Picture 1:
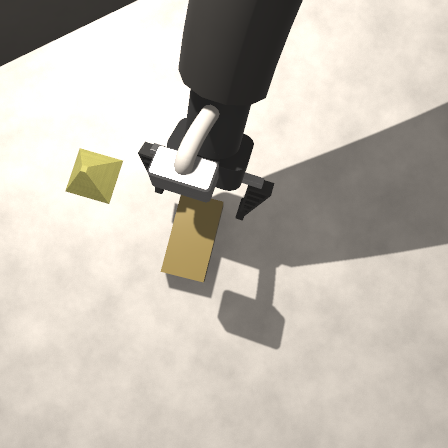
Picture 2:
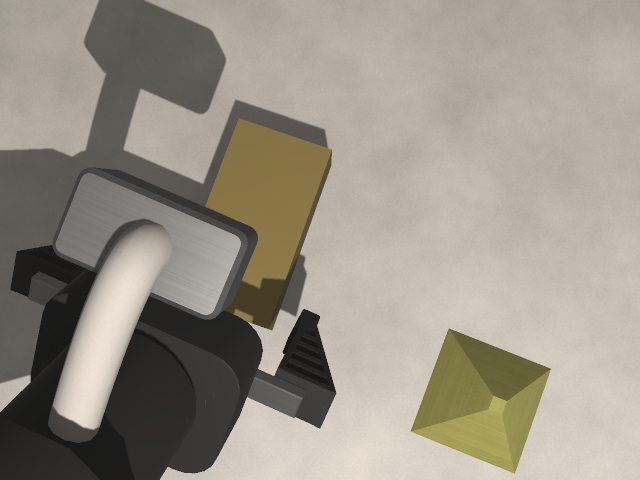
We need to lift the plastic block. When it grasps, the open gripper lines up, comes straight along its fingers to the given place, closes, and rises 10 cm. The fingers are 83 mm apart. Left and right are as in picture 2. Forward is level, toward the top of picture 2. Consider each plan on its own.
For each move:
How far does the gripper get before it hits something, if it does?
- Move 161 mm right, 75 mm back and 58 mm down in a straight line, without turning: About 93 mm
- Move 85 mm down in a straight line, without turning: About 63 mm
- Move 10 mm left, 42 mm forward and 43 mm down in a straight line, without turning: About 42 mm
